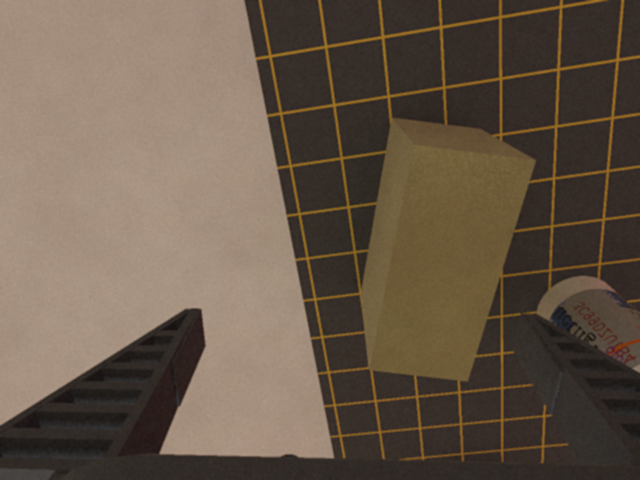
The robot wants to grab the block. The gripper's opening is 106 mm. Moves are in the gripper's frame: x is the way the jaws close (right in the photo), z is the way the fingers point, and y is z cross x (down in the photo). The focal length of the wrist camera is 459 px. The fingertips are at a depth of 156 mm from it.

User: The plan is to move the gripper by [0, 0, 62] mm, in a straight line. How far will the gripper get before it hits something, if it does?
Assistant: About 39 mm

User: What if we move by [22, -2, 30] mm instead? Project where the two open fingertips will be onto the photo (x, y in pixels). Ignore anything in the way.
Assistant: [276, 280] and [544, 284]

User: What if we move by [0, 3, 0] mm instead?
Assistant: [204, 333] and [515, 339]
